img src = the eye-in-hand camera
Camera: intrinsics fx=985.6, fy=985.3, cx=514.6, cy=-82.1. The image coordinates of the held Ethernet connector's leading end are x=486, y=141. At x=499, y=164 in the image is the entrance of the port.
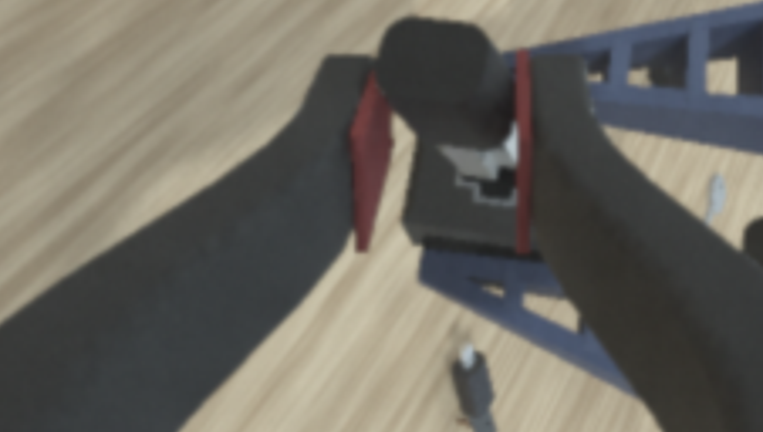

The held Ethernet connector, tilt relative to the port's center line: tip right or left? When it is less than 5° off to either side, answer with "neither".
Right

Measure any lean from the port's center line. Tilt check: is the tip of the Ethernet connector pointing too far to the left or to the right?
right

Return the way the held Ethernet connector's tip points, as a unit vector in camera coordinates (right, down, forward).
[0.18, 0.49, 0.85]

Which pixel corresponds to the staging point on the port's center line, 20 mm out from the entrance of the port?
x=497, y=130

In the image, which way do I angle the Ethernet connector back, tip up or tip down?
Tip up

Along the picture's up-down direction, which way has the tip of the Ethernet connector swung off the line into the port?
Downward

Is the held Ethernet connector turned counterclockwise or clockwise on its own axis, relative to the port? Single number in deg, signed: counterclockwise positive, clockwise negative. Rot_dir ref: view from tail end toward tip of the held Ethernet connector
-3

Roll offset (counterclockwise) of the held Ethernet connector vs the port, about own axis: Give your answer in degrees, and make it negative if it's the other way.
-3

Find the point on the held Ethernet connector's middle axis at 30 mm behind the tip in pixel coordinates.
x=439, y=70

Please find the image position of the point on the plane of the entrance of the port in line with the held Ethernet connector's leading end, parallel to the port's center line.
x=489, y=164

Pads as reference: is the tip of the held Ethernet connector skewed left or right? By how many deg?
Right, 10°

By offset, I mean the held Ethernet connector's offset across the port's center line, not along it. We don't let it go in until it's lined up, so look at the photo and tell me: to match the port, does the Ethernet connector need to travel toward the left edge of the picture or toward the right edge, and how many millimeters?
Toward the right edge, 1.8 mm

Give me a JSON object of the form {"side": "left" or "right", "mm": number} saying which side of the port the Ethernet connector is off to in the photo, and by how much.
{"side": "left", "mm": 1.8}
